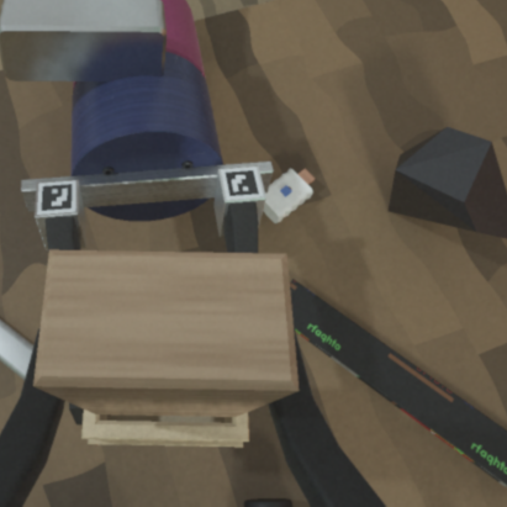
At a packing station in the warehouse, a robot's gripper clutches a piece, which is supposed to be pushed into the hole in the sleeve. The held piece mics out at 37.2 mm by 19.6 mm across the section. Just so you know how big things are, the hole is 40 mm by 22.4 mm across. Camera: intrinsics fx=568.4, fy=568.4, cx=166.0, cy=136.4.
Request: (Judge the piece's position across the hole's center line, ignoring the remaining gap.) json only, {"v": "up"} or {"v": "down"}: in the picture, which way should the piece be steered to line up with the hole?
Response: {"v": "up"}

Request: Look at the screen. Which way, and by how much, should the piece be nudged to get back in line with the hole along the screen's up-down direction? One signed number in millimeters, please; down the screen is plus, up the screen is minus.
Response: -0.7 mm
